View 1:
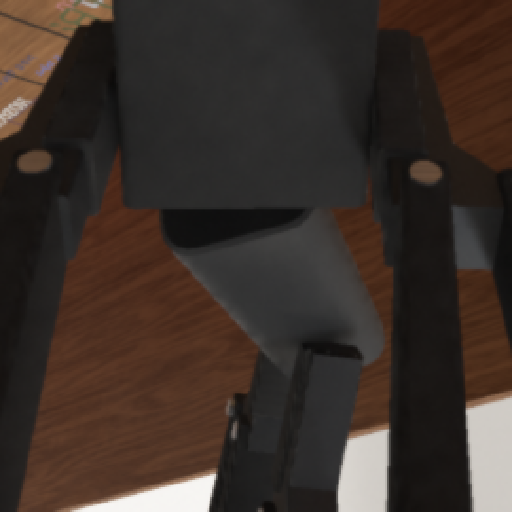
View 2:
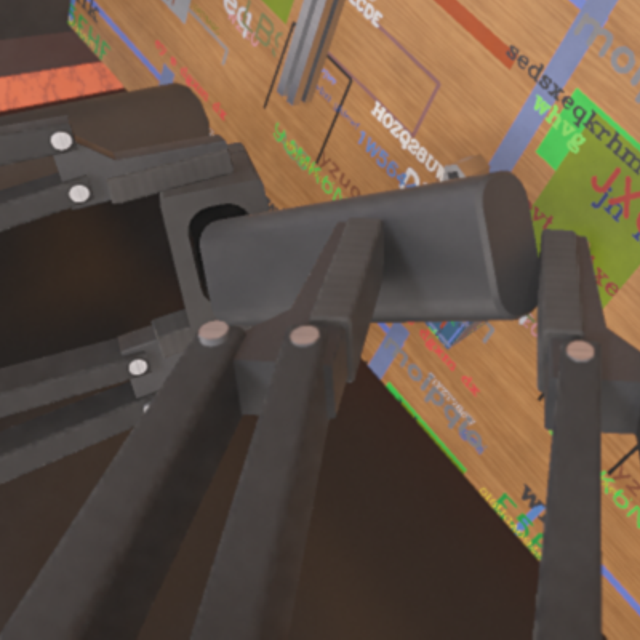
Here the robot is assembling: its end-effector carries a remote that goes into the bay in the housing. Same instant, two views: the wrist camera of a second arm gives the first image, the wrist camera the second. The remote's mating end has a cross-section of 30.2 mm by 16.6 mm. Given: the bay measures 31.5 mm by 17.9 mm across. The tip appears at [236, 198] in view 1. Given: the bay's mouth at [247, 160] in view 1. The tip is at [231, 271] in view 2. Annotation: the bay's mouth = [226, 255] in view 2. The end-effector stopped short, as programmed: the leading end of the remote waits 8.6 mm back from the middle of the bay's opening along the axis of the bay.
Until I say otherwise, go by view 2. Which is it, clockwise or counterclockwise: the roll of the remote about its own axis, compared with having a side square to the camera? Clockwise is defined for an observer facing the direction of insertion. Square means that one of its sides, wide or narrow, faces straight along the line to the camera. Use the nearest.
Counterclockwise

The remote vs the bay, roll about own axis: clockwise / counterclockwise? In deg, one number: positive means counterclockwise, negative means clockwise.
-6

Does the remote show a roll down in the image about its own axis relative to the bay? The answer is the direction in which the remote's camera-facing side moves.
No

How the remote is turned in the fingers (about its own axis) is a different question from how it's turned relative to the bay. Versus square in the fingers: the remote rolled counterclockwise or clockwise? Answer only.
Counterclockwise

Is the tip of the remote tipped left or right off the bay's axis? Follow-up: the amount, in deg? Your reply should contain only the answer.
30° left

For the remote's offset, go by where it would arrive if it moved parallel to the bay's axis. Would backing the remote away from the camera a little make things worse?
Yes

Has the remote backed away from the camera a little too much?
Yes

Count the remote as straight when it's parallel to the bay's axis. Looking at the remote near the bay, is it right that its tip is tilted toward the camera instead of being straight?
No
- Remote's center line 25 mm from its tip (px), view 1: [266, 244]
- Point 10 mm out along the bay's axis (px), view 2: [229, 266]
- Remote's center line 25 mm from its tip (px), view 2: [282, 266]
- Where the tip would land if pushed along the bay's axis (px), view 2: [229, 261]
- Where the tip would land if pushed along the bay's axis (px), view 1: [236, 159]
